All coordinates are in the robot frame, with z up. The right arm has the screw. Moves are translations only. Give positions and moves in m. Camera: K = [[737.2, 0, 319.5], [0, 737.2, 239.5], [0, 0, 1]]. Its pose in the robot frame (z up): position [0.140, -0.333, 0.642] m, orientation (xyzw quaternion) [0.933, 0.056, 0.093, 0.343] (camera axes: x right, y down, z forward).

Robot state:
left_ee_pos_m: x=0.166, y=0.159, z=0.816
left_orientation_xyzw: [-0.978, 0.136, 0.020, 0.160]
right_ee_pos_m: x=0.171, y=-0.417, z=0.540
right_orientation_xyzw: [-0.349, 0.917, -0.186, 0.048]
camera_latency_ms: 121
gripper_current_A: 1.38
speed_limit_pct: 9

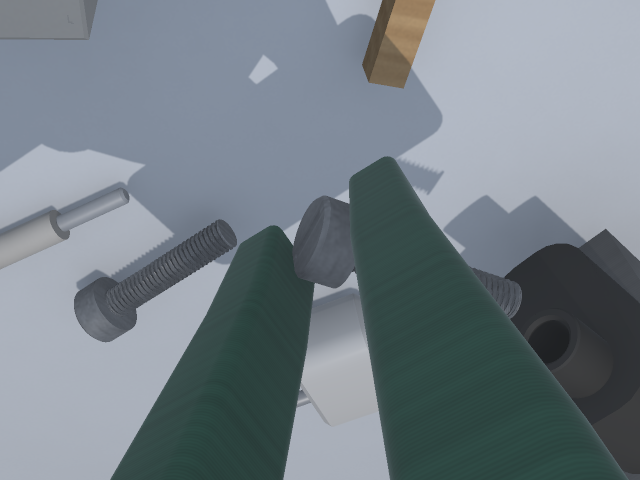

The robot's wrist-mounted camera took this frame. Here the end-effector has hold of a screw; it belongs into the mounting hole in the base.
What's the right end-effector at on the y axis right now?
-0.417 m
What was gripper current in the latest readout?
1.38 A
